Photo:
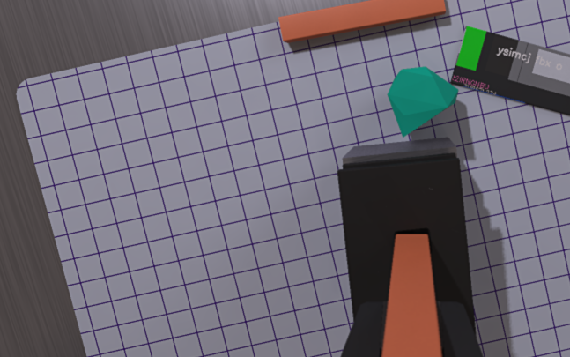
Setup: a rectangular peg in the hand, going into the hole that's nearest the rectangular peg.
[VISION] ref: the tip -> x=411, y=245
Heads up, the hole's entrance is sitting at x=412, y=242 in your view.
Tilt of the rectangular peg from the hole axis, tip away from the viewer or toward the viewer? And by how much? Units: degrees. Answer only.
0 degrees

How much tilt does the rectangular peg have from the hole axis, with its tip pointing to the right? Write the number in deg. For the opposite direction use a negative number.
0

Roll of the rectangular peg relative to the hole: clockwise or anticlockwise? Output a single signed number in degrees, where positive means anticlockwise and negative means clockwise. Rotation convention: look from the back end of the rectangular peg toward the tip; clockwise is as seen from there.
-6
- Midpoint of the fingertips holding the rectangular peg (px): x=411, y=307
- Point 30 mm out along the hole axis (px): x=413, y=269
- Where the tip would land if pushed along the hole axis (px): x=411, y=244
